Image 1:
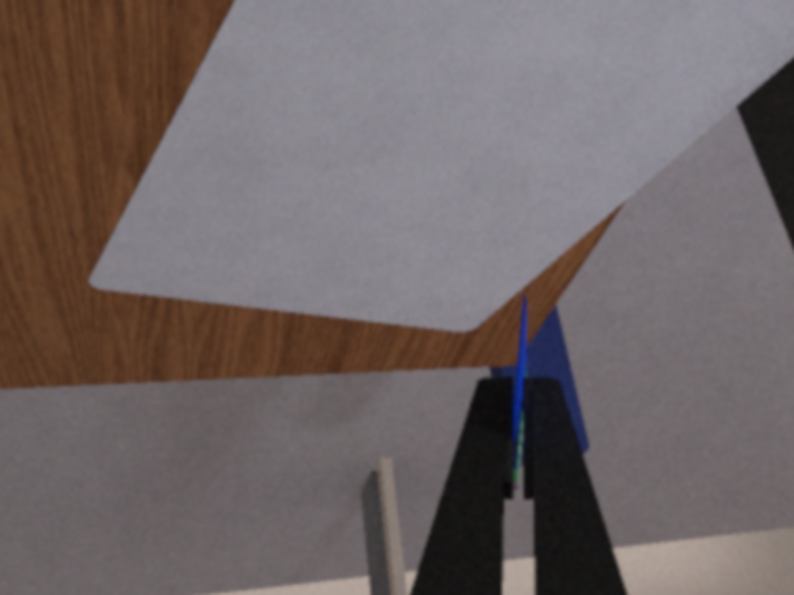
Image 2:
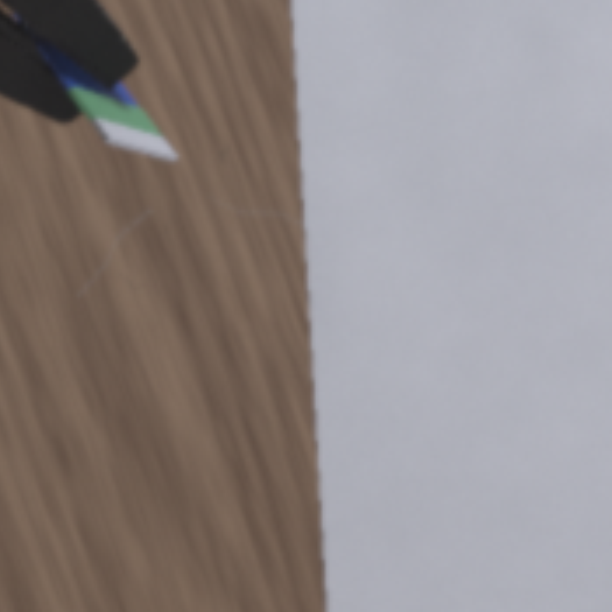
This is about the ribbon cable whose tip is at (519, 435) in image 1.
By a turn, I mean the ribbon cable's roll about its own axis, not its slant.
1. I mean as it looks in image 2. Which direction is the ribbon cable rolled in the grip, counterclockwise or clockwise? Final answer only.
Counterclockwise
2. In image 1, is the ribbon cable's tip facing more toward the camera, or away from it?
Away
